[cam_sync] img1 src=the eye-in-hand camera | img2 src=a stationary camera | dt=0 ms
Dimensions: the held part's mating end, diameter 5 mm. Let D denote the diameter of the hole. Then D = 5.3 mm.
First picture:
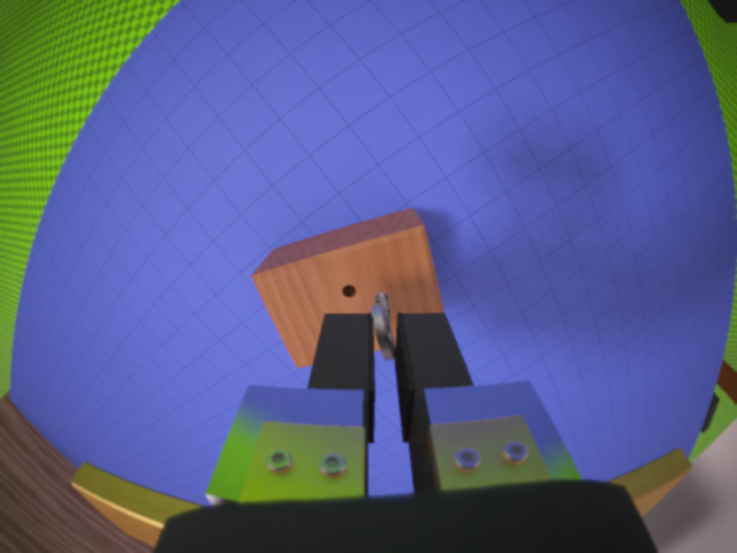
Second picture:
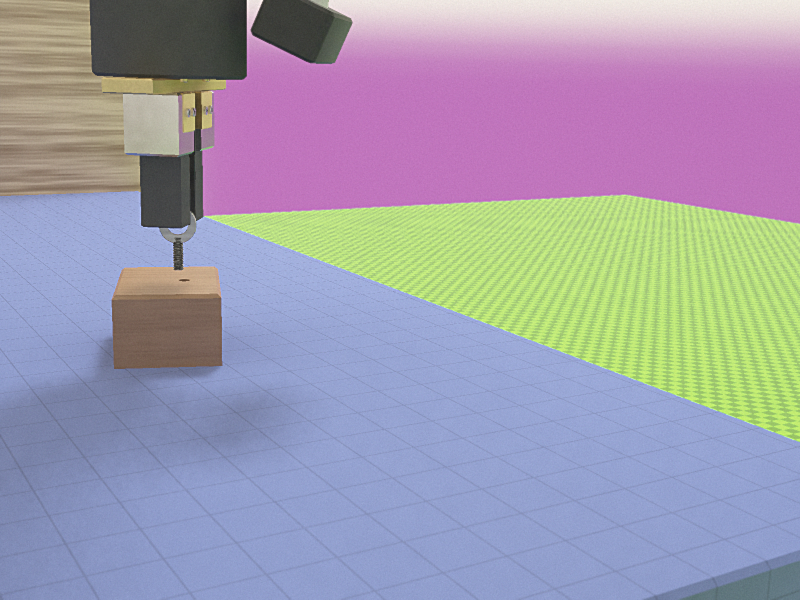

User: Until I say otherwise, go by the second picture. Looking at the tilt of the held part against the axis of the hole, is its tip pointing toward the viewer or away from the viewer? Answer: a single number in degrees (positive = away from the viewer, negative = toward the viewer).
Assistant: 0

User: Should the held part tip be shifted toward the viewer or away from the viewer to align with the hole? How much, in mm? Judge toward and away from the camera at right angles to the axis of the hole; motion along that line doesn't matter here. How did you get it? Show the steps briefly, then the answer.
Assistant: The second picture: tip at [178, 269], hole at [184, 280]
The first picture: tip at [381, 298], hole at [349, 291]
Let g be the gap along the axis, d the offset away from the second picture's camera, and s the offset to the right in the second picture
s ≈ -2.6 mm
In the second picture it looks 4.9 mm out along the axis: 0.98 g + 0.2 d = 4.9
In the first picture it looks 11.7 mm across the axis (right is positive): -0.9 d - 0.43 s = 11.7
Solving: g = 7.4 mm, d = -11.8 mm
So: 11.8 mm away
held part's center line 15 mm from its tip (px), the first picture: [383, 320]
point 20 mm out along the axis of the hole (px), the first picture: [345, 319]
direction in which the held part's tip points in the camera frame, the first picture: [0.00, -0.40, 0.92]
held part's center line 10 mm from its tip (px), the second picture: [178, 248]
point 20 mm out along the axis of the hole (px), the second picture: [183, 238]
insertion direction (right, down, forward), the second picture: [-0.03, 0.98, 0.22]
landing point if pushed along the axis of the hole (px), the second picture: [178, 285]
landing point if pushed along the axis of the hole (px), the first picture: [381, 289]
